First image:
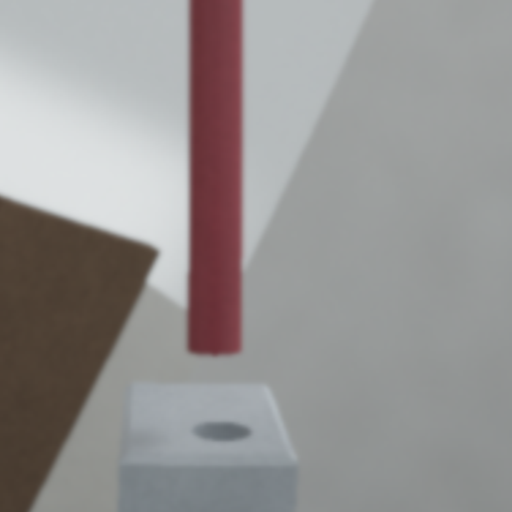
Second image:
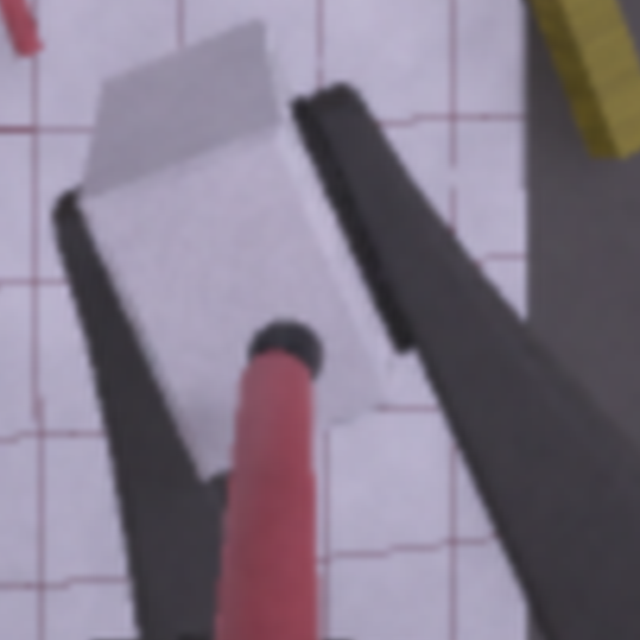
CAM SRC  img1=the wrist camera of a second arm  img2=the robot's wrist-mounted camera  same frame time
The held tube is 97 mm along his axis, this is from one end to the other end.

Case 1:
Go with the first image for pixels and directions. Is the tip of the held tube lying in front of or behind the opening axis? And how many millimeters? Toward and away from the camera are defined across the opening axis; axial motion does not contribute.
behind, 0.5 mm
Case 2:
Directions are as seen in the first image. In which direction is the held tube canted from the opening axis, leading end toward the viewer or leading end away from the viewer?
toward
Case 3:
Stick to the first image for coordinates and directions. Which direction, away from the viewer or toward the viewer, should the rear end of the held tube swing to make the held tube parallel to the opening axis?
toward
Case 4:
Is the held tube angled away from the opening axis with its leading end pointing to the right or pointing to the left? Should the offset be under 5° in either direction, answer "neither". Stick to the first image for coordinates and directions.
neither
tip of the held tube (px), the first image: [214, 350]
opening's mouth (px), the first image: [221, 431]
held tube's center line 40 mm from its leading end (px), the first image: [215, 7]
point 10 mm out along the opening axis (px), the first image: [224, 350]
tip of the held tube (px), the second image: [275, 387]
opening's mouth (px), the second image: [285, 356]
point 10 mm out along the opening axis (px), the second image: [290, 389]
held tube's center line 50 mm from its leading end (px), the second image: [269, 570]
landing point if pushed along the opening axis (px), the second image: [271, 355]
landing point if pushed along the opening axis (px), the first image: [211, 429]
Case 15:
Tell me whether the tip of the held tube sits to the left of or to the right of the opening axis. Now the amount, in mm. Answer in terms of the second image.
left, 1.3 mm
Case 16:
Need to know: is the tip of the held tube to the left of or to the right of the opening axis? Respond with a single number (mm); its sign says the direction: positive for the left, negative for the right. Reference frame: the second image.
1.3
